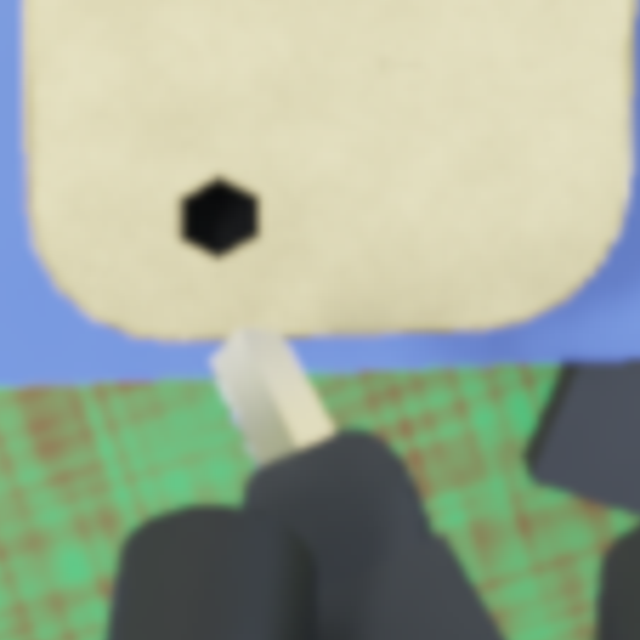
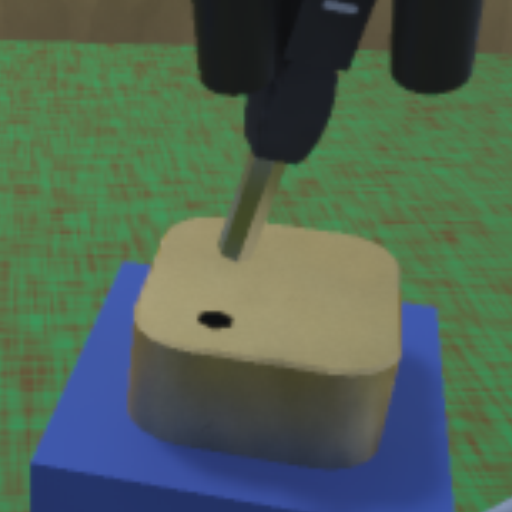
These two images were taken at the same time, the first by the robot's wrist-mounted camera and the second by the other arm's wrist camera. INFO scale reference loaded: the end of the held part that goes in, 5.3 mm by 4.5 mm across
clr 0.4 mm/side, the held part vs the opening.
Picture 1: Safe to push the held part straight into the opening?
No. Tilt the held part's tail end 11° to the left and 3° toward the viewer, pivoting on its tip. Roll it 18° clockwise, as seen from its tail end. Shift the held part 1.4 mm to the left and 4.1 mm toward the viewer. Then guide it straight in.
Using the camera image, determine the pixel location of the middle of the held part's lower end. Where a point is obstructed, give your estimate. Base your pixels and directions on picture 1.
(251, 361)
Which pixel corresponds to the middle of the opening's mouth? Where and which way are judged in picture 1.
(219, 217)
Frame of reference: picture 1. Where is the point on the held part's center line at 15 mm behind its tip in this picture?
(312, 486)
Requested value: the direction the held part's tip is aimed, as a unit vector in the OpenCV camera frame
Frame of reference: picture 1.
[-0.34, -0.23, 0.91]
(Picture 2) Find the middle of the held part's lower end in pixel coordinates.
(233, 252)
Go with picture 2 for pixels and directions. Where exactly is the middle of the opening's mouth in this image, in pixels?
(215, 319)
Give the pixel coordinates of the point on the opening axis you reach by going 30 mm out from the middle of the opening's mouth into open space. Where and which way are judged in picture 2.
(239, 129)
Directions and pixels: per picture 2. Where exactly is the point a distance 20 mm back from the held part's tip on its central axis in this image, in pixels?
(280, 124)
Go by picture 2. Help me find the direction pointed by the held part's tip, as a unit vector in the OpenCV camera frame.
[-0.23, 0.77, 0.60]
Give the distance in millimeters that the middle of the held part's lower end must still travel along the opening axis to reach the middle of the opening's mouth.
13.5 mm
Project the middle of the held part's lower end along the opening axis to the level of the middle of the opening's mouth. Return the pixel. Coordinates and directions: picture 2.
(223, 334)
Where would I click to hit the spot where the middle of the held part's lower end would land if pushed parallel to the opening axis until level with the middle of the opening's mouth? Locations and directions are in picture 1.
(244, 273)
